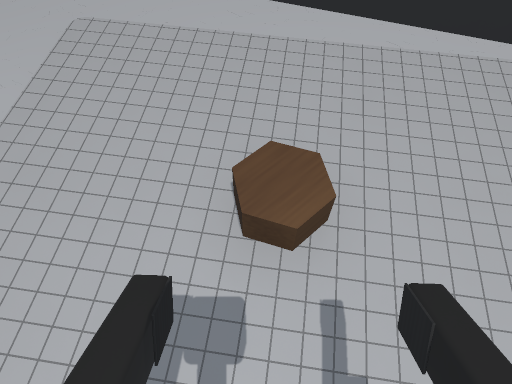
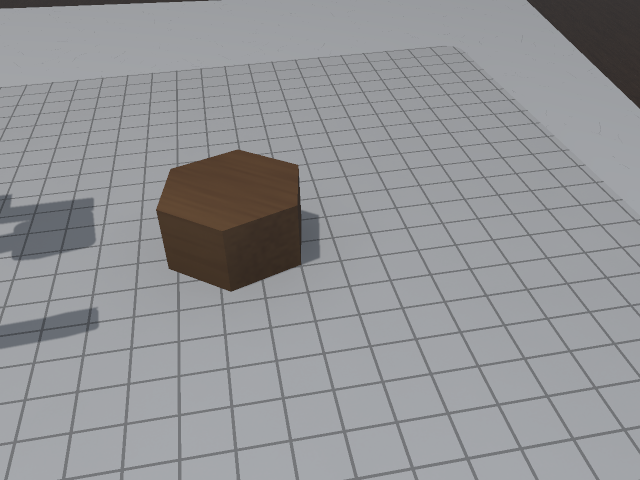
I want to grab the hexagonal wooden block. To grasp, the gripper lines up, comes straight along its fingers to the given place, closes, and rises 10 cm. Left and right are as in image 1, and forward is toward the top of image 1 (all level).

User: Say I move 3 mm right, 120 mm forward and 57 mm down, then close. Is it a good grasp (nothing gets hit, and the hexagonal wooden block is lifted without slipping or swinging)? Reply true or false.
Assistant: false

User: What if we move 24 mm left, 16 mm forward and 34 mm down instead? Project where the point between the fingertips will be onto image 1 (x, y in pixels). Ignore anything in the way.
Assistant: [220, 287]
